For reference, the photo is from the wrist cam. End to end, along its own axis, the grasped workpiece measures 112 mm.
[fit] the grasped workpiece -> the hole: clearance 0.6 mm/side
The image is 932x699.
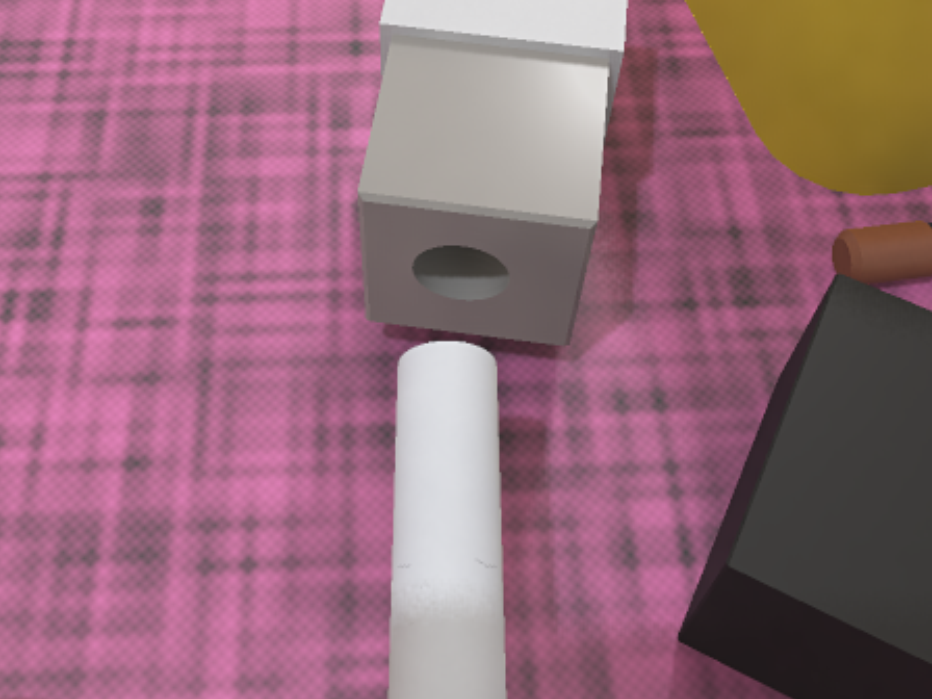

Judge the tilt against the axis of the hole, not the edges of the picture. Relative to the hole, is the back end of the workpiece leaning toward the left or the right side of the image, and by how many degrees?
Toward the right side, 7 degrees
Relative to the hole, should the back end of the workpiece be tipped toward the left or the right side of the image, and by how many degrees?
Toward the left side, 7 degrees
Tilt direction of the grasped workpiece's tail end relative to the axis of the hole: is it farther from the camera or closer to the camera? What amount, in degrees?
Closer, 2°
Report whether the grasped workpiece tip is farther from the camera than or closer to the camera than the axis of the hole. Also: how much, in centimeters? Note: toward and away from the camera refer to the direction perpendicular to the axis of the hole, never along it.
Closer, 0.7 cm
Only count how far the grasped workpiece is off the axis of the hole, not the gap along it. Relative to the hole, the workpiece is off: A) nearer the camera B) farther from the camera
A
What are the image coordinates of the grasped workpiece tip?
(447, 366)
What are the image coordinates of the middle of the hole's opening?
(460, 273)
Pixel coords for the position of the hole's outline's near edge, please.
(464, 246)
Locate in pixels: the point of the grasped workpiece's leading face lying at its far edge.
(443, 389)
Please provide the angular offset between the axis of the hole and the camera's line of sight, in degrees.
57°
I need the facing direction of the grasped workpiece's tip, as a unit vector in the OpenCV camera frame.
[0.00, -0.81, 0.59]
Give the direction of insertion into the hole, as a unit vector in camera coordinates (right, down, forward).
[0.13, -0.81, 0.57]
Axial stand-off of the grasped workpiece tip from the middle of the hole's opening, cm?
1.6 cm
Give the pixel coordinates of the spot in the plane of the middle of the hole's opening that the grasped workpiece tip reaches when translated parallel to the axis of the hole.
(466, 239)
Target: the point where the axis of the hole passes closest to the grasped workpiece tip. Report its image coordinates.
(442, 397)
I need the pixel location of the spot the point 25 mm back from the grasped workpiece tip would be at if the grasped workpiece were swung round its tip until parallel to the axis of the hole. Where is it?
(410, 614)
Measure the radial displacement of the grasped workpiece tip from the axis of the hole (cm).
0.7 cm
